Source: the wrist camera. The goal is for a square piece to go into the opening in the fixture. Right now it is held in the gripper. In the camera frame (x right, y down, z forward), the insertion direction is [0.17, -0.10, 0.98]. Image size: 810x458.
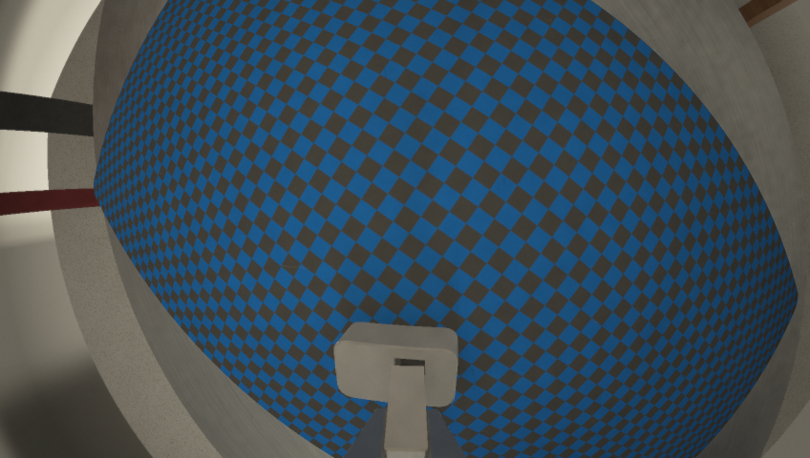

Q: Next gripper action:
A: Tilt the square piece's tail end 9° to the left and 6° nearer to the camera, pivoting on its tip. Move the square piece 3 mm further from the camera. Then push it straight in.
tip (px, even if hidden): [407, 376]
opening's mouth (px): [409, 371]
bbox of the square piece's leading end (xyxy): [393, 365, 421, 385]
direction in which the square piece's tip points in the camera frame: [0.02, -0.23, 0.97]
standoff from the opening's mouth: 8 mm
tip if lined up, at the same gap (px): [406, 382]
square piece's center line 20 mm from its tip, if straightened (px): [397, 408]
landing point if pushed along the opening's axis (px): [410, 365]
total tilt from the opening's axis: 11°
